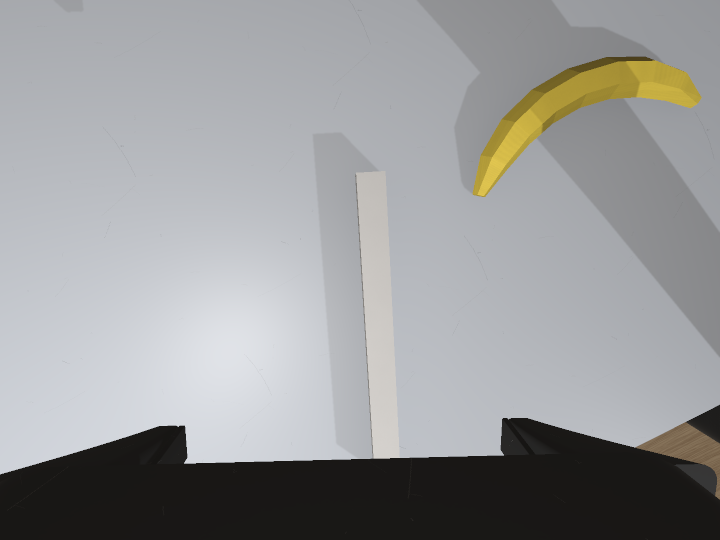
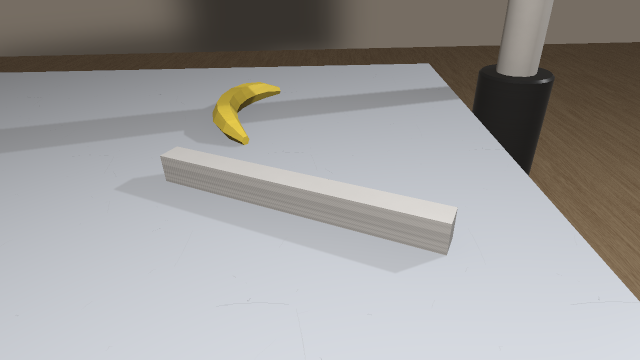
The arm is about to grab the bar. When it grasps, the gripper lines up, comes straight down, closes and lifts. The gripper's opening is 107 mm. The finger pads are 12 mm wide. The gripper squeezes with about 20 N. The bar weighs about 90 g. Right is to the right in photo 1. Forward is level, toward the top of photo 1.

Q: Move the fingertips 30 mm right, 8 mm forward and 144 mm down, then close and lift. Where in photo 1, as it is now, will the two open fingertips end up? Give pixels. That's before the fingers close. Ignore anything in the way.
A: (311, 309) and (464, 307)

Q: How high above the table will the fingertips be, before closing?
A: 17 mm

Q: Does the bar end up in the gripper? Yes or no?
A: Yes
